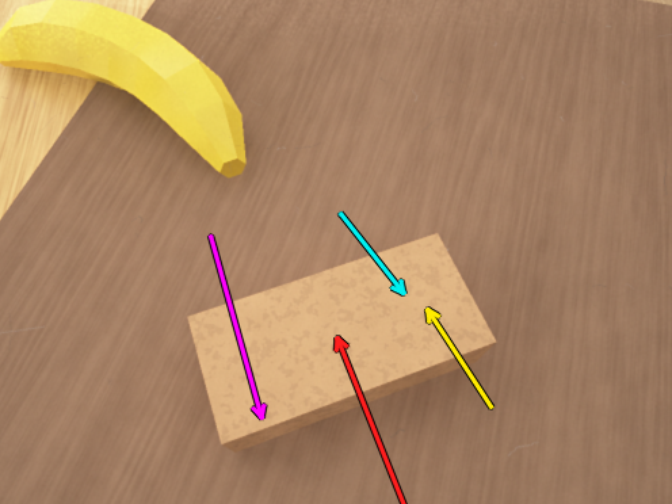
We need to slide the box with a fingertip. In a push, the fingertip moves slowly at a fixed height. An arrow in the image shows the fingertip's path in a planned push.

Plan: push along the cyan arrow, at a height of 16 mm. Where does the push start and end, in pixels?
From (340, 213) to (403, 292)

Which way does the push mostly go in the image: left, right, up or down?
down

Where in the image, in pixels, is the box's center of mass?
(338, 340)

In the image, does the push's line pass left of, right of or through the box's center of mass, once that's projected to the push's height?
Right of it

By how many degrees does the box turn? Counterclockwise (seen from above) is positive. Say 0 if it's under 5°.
-27
